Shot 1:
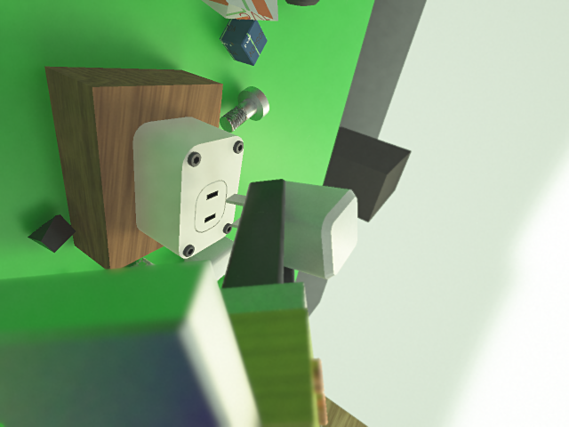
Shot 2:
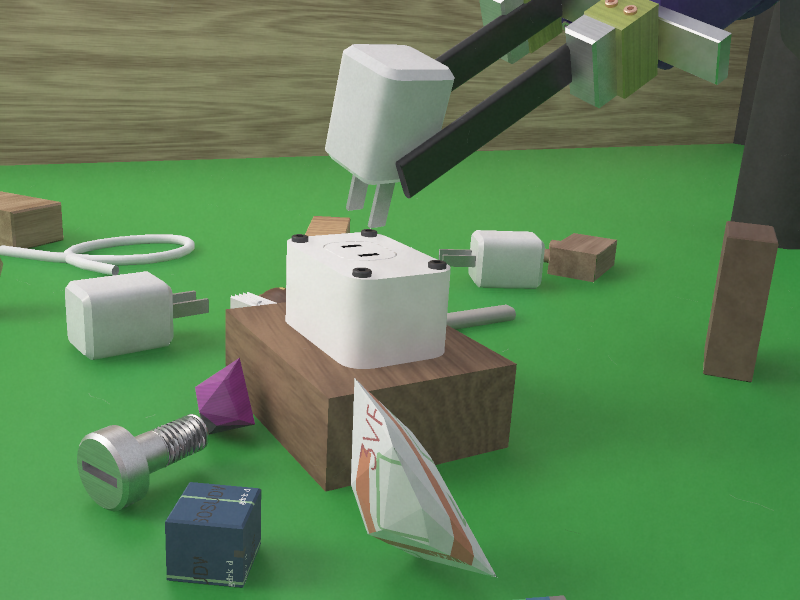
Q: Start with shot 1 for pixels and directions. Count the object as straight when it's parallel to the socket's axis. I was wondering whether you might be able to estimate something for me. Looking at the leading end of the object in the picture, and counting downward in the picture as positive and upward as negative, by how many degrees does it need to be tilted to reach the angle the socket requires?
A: -12°

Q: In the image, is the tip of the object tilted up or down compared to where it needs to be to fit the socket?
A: down

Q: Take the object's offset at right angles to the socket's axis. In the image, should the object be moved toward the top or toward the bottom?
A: Bottom

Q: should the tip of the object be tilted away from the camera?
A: no

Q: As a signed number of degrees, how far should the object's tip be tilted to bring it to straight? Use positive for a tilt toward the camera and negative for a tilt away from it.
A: +11°

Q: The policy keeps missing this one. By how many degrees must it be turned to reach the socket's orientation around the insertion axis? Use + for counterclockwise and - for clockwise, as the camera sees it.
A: -10°

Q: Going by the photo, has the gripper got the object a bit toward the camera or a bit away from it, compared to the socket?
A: A bit toward the camera, 2 mm.
